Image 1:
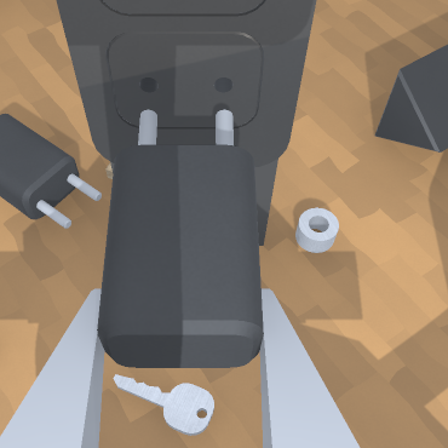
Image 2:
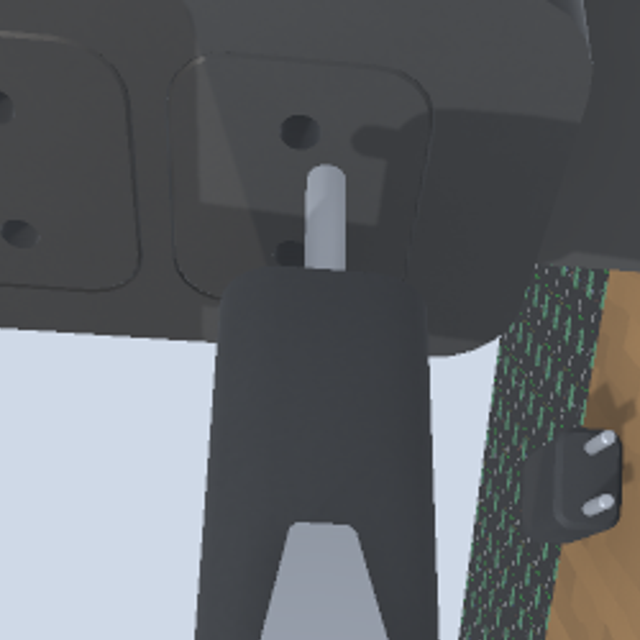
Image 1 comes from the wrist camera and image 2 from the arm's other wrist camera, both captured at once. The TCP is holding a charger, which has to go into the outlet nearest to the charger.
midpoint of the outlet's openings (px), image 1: (186, 85)
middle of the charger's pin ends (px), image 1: (186, 114)
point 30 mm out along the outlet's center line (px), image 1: (183, 177)
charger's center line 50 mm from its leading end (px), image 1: (182, 289)
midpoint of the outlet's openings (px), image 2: (295, 197)
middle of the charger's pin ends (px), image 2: (320, 241)
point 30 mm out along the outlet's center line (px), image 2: (288, 391)
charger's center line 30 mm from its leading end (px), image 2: (316, 445)
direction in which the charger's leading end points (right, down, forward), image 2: [0.00, -0.88, 0.47]
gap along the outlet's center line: 7.1 mm
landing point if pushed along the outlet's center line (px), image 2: (321, 198)
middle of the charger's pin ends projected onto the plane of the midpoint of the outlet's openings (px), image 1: (187, 94)

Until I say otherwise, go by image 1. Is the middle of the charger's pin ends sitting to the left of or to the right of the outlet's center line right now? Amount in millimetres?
right, 0.3 mm

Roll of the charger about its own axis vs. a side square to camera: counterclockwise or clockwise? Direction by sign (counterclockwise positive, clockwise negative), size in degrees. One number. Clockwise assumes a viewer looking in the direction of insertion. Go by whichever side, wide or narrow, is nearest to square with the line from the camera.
3

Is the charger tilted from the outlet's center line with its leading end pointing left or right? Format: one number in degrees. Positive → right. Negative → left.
0

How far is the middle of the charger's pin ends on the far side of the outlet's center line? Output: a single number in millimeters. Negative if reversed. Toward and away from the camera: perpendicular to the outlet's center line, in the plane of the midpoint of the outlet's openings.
3.1

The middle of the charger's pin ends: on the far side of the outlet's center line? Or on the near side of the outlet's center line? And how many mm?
far side, 3.1 mm
